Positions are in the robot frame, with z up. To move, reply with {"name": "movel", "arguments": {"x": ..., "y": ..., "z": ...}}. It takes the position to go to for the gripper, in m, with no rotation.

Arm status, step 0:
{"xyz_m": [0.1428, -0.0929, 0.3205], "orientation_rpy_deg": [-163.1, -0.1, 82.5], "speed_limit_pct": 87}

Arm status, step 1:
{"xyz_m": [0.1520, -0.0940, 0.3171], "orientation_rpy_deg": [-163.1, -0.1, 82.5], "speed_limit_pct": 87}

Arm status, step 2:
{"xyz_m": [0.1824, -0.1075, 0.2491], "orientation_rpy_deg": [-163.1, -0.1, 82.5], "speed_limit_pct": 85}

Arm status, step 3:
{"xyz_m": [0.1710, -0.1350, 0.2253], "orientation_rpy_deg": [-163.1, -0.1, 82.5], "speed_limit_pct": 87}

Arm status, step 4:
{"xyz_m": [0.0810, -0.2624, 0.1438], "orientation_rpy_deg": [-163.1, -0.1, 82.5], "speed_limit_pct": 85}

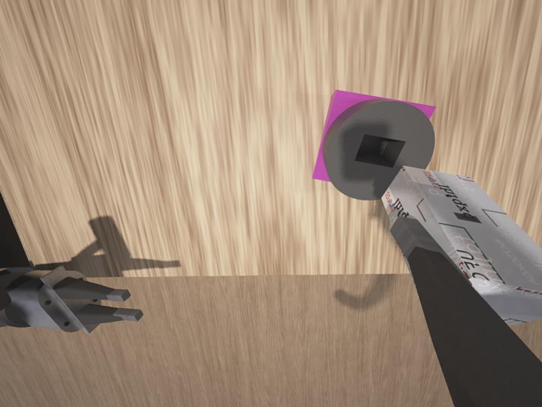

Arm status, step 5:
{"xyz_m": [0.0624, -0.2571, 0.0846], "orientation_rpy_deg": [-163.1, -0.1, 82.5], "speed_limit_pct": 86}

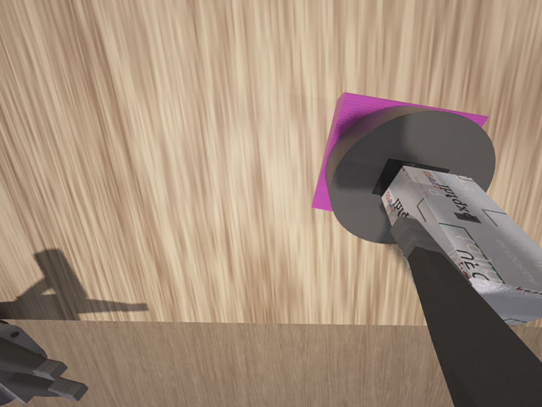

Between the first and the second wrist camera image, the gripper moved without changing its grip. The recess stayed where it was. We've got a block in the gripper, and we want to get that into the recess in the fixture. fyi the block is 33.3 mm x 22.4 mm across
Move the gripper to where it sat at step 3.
{"name": "movel", "arguments": {"x": 0.1710, "y": -0.1350, "z": 0.2253}}
